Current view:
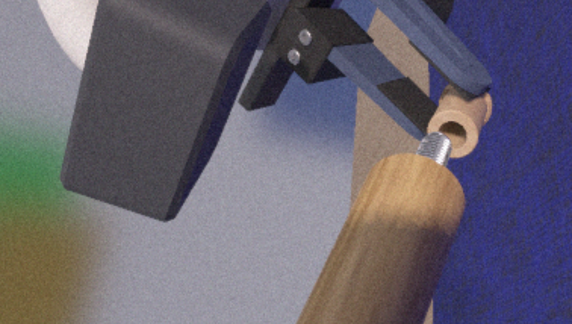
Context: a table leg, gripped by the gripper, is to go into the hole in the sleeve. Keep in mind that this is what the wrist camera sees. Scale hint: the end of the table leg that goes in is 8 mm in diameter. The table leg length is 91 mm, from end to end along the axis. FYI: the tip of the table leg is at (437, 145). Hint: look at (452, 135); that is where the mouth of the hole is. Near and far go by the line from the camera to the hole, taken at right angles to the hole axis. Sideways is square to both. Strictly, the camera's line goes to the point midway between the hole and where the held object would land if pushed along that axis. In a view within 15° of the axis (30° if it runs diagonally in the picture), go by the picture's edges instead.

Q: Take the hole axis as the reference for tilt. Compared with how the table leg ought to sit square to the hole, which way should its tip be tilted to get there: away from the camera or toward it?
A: Away from the camera
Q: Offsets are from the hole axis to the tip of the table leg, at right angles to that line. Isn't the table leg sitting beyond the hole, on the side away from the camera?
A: No
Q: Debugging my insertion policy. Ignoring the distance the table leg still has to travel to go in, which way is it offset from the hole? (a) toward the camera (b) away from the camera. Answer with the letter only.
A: a
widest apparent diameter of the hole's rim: 30 px
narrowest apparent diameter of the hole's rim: 27 px
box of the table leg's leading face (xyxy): [422, 131, 452, 158]
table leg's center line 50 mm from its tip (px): (374, 293)
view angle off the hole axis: 26°
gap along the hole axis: 22.7 mm
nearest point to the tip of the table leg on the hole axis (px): (436, 170)
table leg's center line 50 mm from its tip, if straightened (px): (373, 275)
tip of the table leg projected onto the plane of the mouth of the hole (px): (453, 112)
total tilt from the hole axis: 5°
